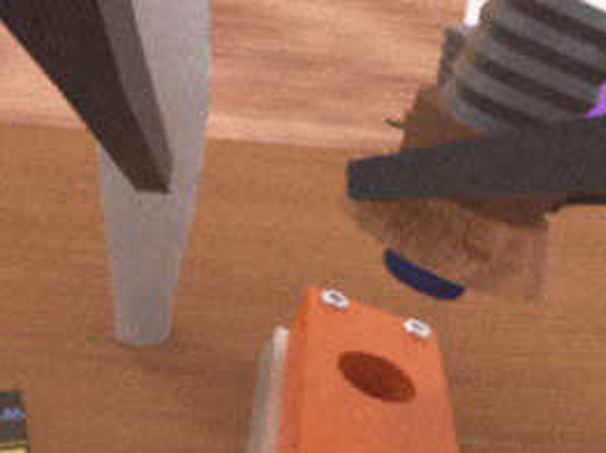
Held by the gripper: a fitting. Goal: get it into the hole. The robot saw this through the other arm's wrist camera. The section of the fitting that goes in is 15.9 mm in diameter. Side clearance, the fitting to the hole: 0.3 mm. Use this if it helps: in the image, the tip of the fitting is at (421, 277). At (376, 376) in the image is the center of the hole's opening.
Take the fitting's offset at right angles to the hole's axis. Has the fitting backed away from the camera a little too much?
No
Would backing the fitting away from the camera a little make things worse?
No
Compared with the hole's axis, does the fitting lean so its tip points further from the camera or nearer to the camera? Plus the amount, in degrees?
2 degrees nearer
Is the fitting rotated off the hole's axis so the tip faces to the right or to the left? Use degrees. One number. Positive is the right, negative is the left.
-1
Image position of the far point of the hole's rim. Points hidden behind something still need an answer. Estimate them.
(385, 358)
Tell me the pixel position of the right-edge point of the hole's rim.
(415, 395)
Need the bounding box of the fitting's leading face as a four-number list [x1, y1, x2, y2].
[383, 255, 459, 300]
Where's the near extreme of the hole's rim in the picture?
(367, 395)
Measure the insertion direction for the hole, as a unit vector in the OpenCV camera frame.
[-0.35, 0.85, 0.40]
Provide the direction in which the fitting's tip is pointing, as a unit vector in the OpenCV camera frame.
[-0.38, 0.85, 0.37]
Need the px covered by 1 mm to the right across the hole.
5.2
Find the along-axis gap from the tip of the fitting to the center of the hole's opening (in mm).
24.0
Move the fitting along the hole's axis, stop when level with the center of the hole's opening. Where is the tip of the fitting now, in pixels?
(369, 383)
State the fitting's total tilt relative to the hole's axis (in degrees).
2
